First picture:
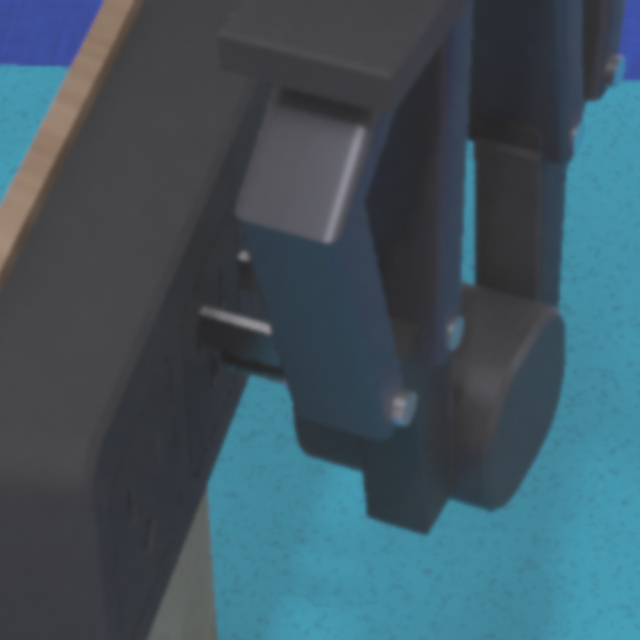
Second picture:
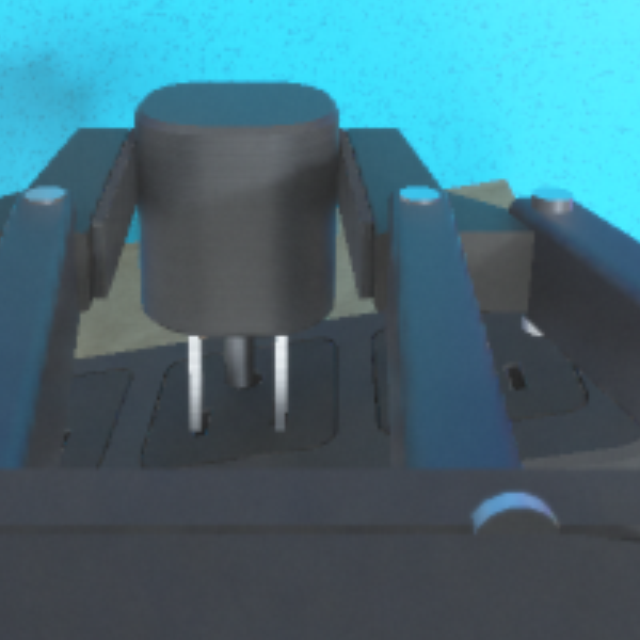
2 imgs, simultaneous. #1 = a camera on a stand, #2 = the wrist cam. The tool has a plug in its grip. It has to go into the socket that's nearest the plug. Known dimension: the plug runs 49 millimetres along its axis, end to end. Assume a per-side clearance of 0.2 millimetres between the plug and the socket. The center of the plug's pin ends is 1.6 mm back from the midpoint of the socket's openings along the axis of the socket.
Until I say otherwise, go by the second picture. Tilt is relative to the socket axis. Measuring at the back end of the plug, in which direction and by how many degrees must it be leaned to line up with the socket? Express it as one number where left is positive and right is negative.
+12°
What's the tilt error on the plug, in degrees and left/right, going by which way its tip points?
12° left
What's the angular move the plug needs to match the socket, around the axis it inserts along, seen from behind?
4 degrees clockwise
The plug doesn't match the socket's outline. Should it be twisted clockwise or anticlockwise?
clockwise
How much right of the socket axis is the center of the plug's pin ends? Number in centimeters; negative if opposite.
-0.09
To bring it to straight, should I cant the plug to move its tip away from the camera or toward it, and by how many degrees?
Tip toward the camera, 2°
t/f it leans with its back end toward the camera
true
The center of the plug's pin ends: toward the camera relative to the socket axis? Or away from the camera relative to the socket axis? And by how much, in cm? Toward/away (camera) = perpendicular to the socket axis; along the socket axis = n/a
Toward, 0.36 cm
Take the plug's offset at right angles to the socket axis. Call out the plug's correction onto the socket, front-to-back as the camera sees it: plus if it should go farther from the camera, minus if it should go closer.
+3.6 mm
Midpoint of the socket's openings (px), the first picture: [213, 341]
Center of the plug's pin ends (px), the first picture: [222, 322]
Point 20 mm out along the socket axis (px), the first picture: [342, 358]
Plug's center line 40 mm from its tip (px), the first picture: [469, 394]
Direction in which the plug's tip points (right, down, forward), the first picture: [-0.88, -0.30, 0.36]
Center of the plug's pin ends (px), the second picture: [239, 402]
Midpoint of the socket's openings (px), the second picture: [243, 398]
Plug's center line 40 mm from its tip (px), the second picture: [237, 162]
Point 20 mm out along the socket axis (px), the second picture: [217, 287]
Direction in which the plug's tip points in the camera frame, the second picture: [0.00, 0.96, 0.29]
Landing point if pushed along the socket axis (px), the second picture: [241, 411]
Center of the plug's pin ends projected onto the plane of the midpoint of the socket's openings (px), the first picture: [212, 321]
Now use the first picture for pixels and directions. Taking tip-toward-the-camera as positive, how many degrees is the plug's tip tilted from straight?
-9 degrees
